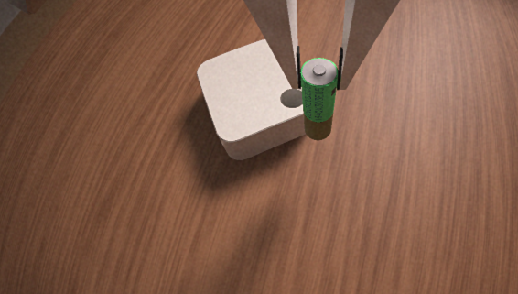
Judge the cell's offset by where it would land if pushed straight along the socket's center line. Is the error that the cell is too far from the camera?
No
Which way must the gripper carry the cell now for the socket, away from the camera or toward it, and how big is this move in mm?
Away from the camera, 29.5 mm.
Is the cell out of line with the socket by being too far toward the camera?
Yes
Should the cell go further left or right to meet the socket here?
left
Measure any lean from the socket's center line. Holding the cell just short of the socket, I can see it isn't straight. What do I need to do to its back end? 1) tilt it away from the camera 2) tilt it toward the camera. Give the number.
1
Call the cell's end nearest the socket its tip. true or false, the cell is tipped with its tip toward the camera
false
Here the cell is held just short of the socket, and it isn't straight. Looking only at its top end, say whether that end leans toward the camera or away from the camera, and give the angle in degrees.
Toward the camera, 5°
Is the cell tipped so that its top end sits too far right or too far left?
left
